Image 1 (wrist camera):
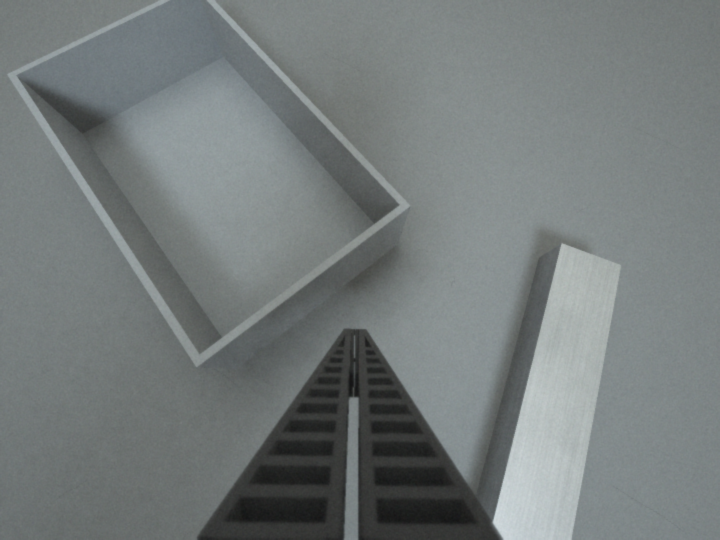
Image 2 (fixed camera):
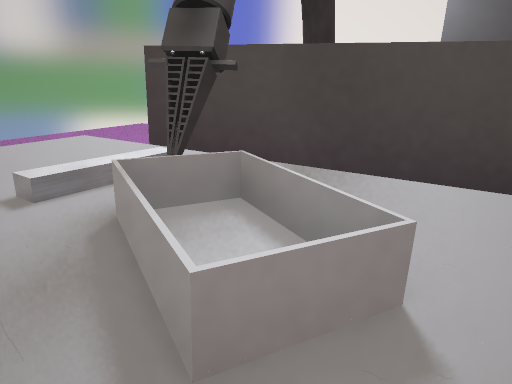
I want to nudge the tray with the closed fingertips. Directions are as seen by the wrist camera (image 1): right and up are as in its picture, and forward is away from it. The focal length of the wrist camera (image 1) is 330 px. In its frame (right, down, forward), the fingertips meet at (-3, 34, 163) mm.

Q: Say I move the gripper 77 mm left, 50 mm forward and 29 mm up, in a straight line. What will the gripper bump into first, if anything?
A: The tray

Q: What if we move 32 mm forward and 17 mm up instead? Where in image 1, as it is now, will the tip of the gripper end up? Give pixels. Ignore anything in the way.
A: (355, 299)

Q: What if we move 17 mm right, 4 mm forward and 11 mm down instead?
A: (388, 359)
